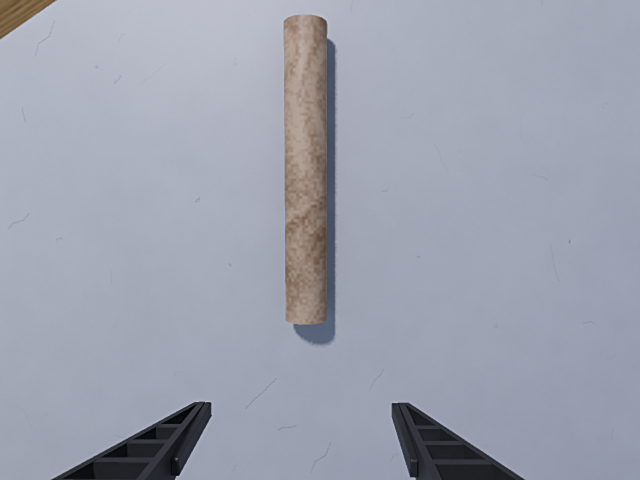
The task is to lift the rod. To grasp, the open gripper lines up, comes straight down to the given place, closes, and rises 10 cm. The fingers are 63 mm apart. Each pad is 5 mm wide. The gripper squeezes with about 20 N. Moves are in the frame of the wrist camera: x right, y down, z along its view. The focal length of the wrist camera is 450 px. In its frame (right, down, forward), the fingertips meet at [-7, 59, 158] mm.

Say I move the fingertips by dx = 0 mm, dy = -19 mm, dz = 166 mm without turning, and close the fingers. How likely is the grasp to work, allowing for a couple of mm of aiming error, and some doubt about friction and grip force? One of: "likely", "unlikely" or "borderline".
borderline
